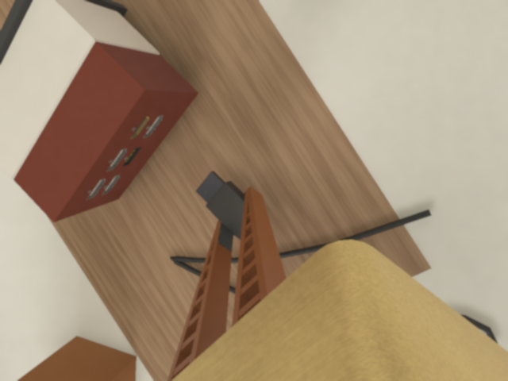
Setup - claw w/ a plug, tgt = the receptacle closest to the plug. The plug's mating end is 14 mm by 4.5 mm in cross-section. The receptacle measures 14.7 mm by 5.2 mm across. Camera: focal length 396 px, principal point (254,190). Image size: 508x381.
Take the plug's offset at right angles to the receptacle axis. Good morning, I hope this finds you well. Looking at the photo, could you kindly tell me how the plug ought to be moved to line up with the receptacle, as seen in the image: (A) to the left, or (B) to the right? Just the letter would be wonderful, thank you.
B

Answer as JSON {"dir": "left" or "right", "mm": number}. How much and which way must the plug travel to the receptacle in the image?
{"dir": "right", "mm": 0.9}

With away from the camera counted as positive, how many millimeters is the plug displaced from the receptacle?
2.2 mm

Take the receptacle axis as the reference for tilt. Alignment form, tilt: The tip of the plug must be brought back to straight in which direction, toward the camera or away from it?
The tip must be brought back 4° toward the camera.
